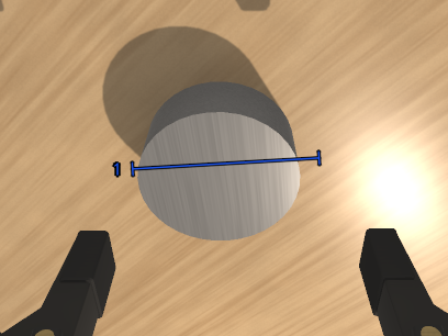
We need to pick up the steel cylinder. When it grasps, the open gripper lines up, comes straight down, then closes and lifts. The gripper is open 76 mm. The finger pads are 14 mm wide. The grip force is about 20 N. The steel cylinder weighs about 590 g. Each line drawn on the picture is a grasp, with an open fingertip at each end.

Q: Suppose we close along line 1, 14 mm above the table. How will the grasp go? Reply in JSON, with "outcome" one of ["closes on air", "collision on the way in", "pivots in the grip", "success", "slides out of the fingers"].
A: {"outcome": "success"}
